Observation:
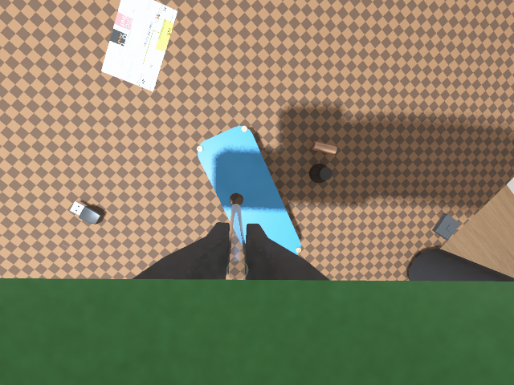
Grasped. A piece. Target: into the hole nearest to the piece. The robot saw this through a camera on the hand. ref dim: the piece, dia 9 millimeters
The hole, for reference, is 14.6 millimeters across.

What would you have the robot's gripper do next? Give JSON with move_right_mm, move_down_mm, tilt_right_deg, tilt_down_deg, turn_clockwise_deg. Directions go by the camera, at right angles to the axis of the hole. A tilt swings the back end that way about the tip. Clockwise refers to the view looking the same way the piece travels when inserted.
{"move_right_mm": 0.3, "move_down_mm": -5.9, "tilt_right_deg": -1, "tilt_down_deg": -2, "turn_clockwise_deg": 0}
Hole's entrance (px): [236, 199]
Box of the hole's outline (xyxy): [229, 193, 243, 206]
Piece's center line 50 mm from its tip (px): [236, 224]
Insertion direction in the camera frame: [-0.09, -0.12, 0.99]
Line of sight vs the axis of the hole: 9.2 deg

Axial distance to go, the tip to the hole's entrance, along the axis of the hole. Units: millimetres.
Can't tell exactly from nearly end-on: roughly 2 to 23 mm. A side view would settle it.
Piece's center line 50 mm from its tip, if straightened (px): [234, 222]
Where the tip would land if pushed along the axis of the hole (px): [236, 205]
